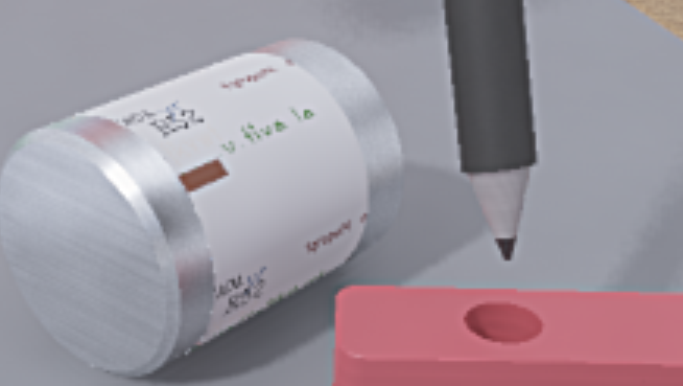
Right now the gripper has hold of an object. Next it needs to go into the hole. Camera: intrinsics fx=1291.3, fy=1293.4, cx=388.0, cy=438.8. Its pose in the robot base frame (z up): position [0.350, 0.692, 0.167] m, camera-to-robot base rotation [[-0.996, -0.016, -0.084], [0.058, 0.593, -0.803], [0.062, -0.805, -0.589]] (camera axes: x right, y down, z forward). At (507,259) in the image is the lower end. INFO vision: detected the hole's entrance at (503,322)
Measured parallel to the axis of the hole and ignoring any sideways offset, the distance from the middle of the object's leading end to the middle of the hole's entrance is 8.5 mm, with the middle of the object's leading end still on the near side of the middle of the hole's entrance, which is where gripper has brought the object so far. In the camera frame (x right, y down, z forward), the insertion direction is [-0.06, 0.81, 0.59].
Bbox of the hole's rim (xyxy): [464, 302, 543, 343]
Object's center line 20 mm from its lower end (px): (497,152)
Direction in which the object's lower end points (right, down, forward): [0.12, 0.95, 0.30]
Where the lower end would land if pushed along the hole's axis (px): (502,298)

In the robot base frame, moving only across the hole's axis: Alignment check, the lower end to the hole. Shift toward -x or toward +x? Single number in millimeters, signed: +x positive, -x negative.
1.0

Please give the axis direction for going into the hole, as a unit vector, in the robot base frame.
[0.00, 0.00, -1.00]

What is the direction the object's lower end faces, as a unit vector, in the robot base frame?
[-0.16, 0.33, -0.93]

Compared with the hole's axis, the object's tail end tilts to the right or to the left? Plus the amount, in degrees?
13° left

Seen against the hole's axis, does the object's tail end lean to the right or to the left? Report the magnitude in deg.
13° left

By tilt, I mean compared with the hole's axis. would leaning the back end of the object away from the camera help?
no

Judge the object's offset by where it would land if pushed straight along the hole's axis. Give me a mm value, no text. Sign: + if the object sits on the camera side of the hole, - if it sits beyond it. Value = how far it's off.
-9.0

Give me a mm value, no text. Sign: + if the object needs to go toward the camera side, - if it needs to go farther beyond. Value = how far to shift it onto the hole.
9.0

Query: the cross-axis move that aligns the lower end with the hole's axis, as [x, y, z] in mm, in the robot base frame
[1.0, 9.0, 0.0]
